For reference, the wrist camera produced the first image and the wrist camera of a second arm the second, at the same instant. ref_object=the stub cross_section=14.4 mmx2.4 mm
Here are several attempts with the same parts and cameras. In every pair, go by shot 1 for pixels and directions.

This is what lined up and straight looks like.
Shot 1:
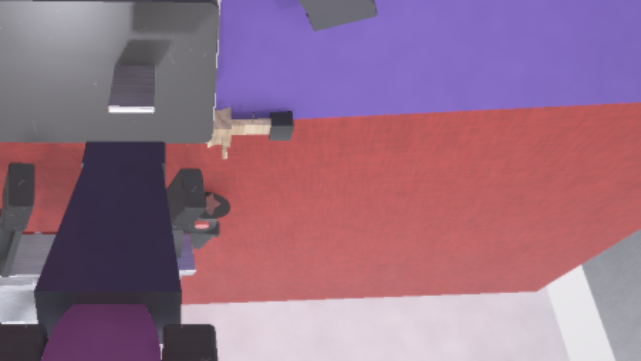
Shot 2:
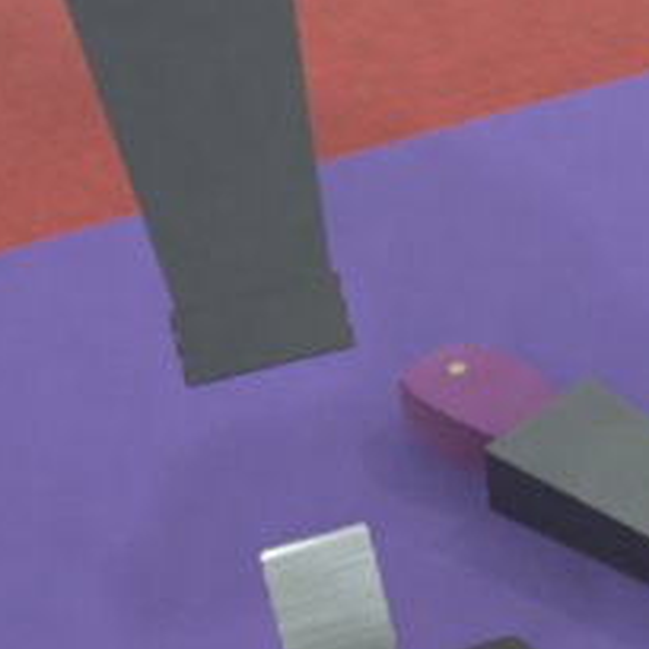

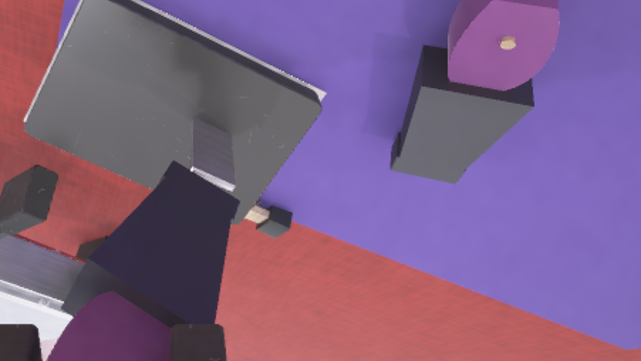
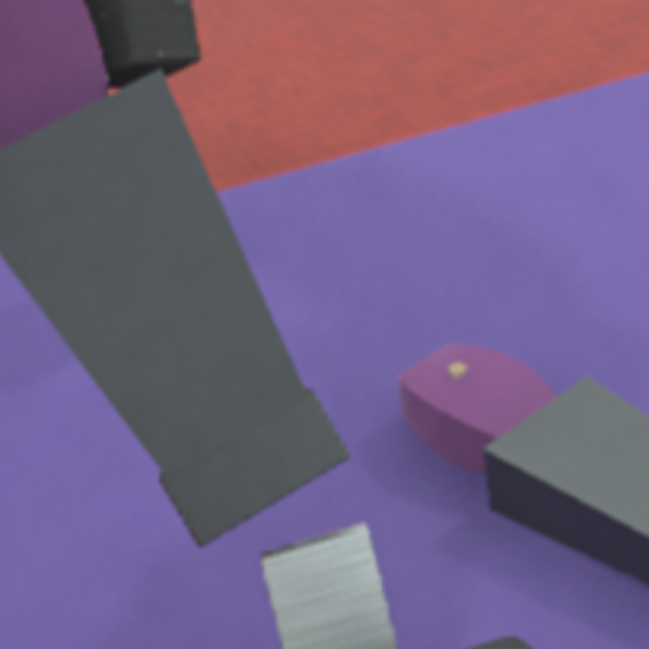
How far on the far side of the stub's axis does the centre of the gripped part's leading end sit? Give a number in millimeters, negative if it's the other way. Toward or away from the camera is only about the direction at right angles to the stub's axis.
-0.8
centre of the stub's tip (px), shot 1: (212, 180)
